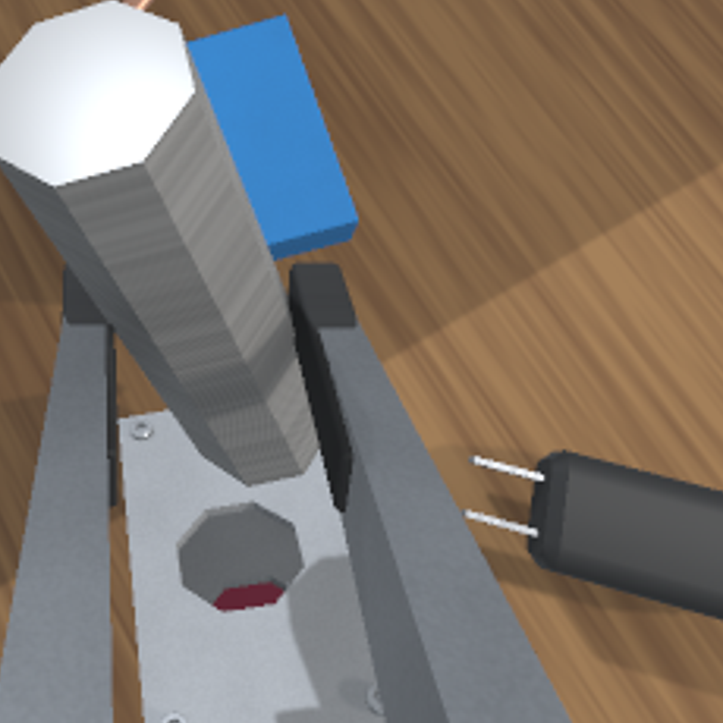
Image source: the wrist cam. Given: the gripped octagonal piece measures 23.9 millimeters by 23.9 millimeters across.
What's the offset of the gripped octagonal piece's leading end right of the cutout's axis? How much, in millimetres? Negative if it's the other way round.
+9.6
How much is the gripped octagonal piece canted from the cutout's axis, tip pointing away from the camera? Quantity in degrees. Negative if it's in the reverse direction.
+22.9
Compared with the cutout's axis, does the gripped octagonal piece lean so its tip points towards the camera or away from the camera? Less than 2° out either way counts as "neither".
Away
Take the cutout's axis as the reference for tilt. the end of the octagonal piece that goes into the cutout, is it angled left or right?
right
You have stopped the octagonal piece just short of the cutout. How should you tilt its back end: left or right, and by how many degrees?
Right, 7.6°
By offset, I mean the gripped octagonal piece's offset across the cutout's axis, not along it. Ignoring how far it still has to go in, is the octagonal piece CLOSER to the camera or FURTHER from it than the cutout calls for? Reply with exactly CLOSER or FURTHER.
CLOSER
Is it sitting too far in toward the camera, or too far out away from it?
Too far in toward the camera
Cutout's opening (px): (238, 554)
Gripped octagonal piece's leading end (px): (260, 415)
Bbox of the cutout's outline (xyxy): [176, 502, 302, 611]
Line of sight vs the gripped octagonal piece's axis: 22.6°
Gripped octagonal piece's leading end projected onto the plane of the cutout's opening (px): (293, 579)
